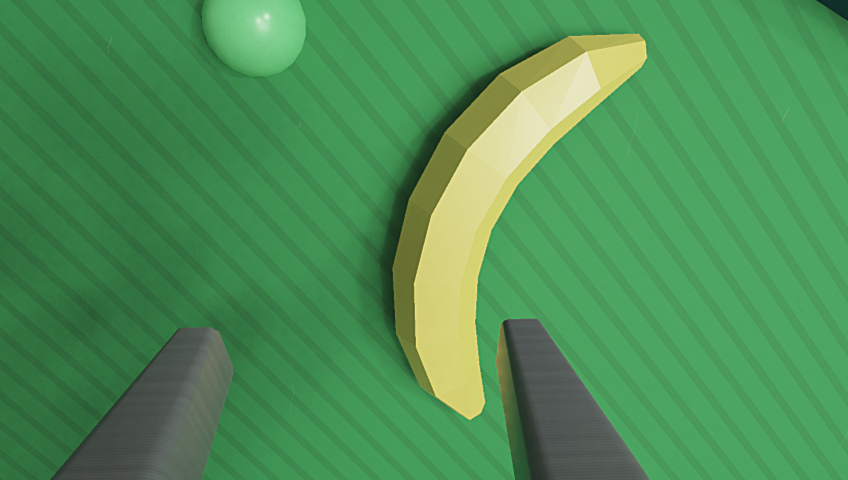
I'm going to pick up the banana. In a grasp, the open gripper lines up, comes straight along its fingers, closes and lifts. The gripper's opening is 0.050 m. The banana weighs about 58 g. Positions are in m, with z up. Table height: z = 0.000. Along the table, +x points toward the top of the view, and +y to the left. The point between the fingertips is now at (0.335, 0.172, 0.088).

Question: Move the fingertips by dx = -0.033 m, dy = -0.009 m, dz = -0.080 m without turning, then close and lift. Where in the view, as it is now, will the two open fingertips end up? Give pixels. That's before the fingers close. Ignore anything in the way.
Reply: (341, 326) and (484, 322)

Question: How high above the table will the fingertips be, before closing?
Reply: 0.008 m

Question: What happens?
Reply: It's held firmly, and lifts cleanly.

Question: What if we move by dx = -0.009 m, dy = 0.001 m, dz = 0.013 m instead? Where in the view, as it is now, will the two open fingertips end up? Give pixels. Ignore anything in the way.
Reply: (198, 436) and (504, 427)
